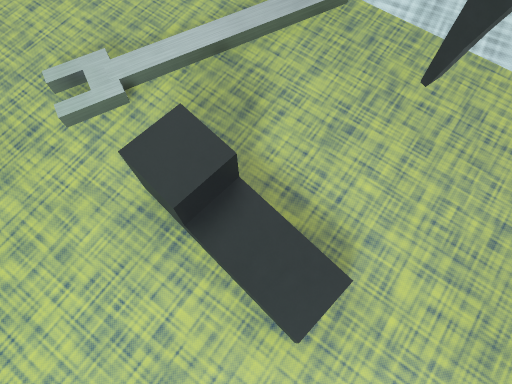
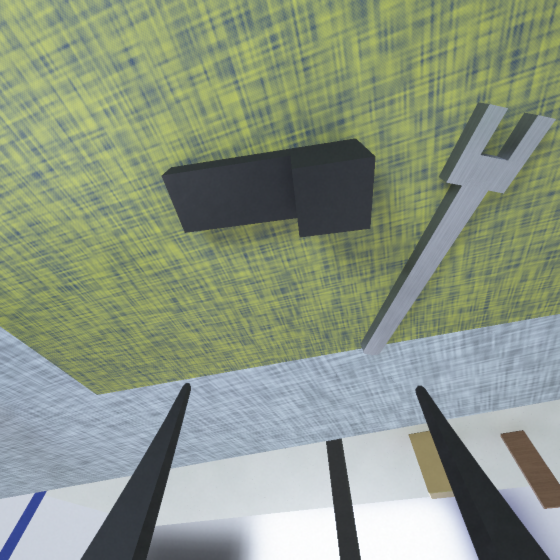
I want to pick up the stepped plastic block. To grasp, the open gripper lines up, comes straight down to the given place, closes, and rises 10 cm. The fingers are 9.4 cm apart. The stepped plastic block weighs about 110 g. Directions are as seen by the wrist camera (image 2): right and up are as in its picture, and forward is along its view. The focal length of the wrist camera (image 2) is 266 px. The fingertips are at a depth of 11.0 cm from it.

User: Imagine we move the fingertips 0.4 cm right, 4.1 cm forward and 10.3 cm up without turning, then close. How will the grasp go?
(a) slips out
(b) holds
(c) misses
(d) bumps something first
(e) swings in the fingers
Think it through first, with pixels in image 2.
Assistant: Open fingertips: (220, 175) and (385, 177)
Their height above the table: 2.4 cm
Way in: clear.
The fingers overlap it by 1.9 cm from their tips.
Width at the pads: 4.1 cm
Once gripped, the pads press on it about 10° from head-on.
Weight: about 110 g
Center of mass: (285, 189), 2.8 cm horizontally from the middle of where it's gripped
The pads can hold that.
Answer: b

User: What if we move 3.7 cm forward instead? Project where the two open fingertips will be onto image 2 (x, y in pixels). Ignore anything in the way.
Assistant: (212, 359) and (382, 360)

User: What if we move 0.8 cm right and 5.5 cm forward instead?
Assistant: (232, 350) and (383, 351)
